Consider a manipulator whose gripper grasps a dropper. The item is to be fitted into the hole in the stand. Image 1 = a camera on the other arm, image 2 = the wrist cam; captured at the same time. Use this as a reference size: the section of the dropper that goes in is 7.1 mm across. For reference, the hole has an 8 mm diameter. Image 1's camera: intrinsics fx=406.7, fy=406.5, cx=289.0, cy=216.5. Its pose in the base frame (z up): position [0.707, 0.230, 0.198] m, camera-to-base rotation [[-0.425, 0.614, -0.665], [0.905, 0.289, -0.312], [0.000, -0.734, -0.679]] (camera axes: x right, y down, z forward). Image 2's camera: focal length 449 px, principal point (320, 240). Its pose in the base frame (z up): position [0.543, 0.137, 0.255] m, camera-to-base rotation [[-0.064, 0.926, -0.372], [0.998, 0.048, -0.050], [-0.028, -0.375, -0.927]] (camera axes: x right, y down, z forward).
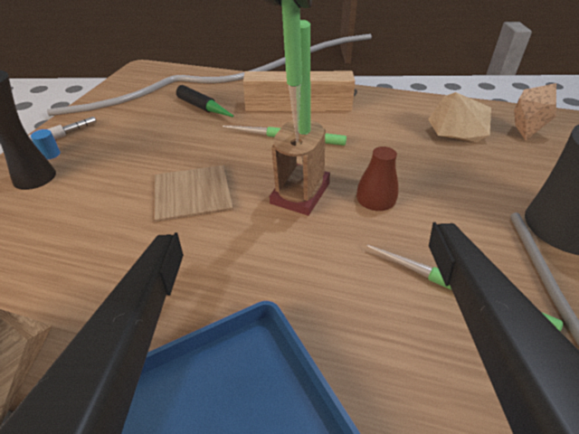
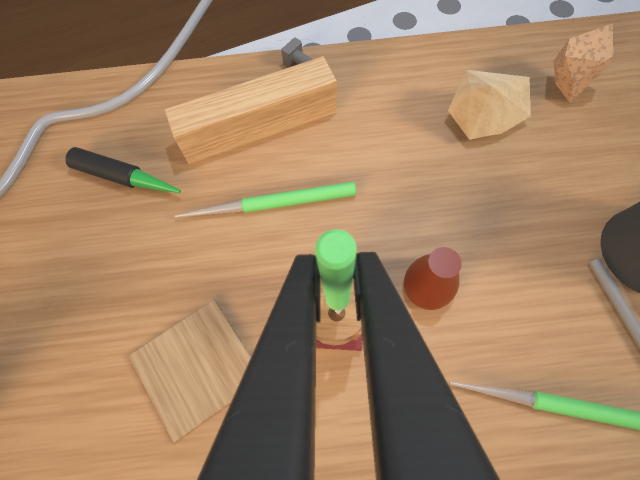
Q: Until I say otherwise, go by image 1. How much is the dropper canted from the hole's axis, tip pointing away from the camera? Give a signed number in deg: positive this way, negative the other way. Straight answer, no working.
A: 0.0
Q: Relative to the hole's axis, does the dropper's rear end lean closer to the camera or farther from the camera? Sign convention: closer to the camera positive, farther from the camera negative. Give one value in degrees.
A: 0.0
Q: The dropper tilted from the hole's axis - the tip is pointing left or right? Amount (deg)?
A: right, 0.6 degrees
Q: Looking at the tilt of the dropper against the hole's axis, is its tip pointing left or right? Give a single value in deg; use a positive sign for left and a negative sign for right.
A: -0.6
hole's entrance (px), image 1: (296, 142)
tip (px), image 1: (297, 142)
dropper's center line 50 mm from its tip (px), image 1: (293, 71)
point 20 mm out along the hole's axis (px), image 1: (295, 116)
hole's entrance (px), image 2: (336, 312)
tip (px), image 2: (338, 312)
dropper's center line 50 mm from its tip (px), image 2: (337, 295)
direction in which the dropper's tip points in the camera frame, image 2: [0.04, 0.28, 0.96]
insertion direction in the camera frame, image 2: [0.03, 0.28, 0.96]
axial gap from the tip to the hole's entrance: 0.2 mm
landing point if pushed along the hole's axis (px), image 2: (338, 312)
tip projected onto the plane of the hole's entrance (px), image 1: (297, 142)
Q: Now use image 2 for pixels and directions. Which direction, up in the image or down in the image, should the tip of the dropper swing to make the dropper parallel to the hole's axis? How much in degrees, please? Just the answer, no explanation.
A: down, 0.2 degrees
